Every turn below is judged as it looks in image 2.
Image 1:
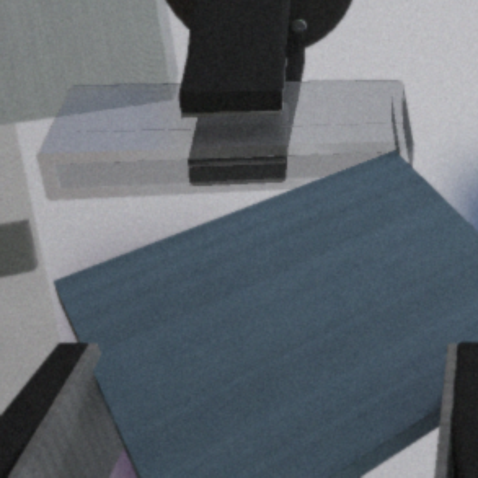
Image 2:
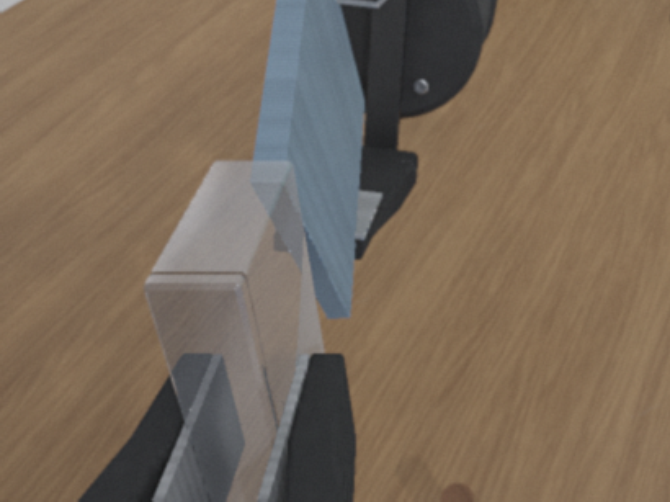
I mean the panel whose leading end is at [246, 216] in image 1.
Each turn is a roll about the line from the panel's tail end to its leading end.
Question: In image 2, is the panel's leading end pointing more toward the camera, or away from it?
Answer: Toward

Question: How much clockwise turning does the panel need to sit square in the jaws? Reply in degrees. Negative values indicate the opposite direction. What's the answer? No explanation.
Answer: +9
